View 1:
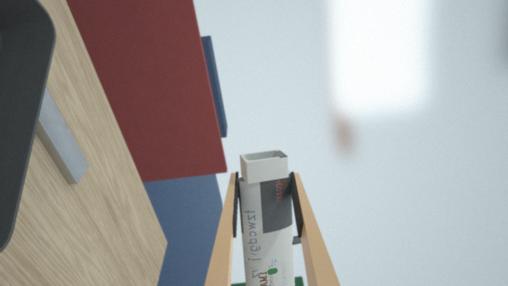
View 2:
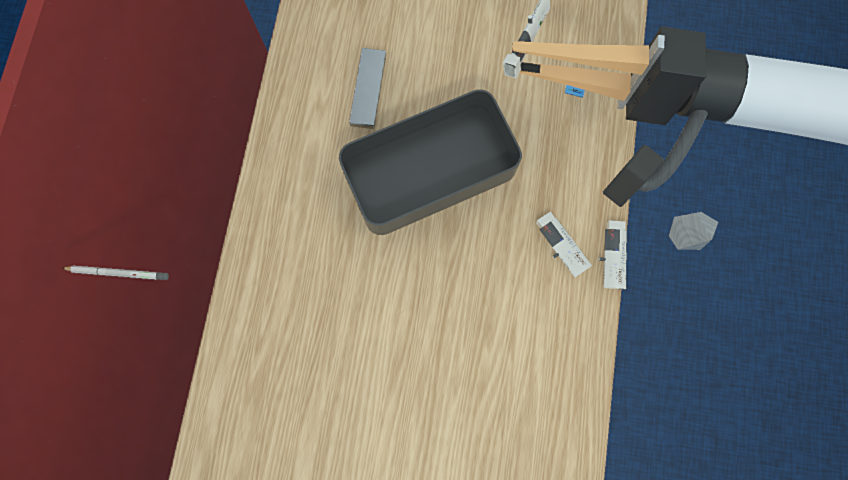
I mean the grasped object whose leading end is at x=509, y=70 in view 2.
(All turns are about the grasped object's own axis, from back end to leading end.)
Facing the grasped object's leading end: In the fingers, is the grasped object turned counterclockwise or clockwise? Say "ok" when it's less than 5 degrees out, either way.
Counterclockwise

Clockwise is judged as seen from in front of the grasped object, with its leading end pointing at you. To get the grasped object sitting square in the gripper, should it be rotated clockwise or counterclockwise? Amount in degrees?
Clockwise, 14 degrees
